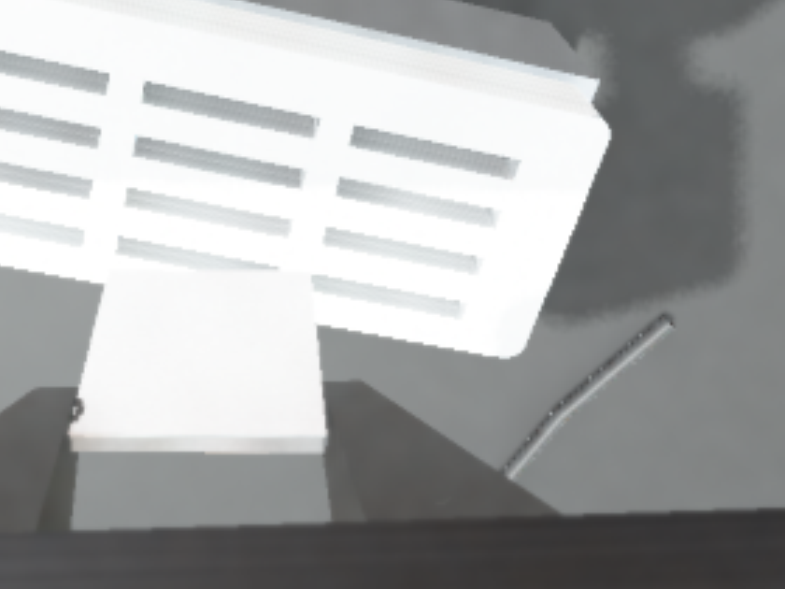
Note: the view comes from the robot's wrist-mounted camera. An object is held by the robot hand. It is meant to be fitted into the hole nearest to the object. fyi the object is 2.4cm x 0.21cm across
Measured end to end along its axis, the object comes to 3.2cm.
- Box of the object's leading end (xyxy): [108, 268, 310, 285]
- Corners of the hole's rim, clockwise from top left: x=135, y=134, x=307, y=169, x=301, y=190, x=131, y=156

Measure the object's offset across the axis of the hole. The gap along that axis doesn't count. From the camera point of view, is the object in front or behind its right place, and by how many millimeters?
Behind, 1 mm

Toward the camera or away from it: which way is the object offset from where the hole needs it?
Away
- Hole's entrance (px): x=219, y=163
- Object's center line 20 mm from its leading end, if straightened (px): x=203, y=372
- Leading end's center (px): x=210, y=277
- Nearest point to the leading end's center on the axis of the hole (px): x=212, y=269
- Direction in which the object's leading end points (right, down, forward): [-0.02, -0.50, 0.86]

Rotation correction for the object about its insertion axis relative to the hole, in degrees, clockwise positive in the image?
+12

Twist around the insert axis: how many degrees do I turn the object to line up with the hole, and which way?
12°, clockwise

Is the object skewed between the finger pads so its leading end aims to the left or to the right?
Right
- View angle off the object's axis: 29°
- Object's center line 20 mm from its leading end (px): x=203, y=372
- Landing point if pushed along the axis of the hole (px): x=217, y=170
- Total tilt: 0°
